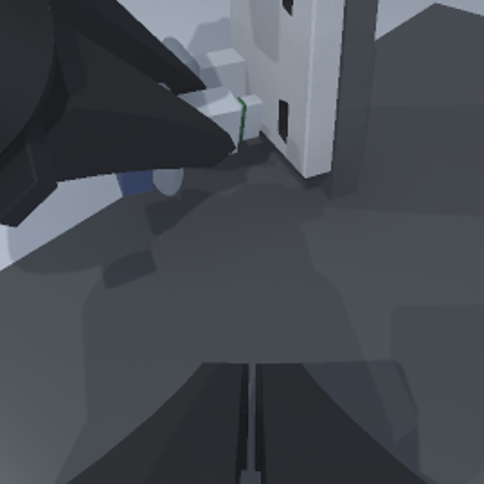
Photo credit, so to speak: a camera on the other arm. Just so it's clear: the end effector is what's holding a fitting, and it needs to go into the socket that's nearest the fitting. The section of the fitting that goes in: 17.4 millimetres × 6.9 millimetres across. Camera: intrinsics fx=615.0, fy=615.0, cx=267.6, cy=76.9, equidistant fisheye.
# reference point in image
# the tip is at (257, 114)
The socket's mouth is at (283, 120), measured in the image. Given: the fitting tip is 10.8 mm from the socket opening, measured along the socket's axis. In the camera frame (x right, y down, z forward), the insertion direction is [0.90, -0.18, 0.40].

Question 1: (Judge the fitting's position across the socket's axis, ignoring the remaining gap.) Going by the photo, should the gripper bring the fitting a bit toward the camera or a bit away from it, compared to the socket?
A bit away from the camera, 3.2 mm.
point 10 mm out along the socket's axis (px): (259, 126)
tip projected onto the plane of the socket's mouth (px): (283, 108)

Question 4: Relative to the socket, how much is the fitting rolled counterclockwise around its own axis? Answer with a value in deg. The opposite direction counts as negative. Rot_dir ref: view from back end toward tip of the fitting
-12

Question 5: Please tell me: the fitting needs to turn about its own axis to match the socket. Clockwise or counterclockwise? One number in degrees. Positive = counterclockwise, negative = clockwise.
+12

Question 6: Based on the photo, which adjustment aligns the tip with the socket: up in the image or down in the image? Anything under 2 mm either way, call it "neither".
down

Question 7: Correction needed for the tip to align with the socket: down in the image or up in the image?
down
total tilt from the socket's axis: 2°
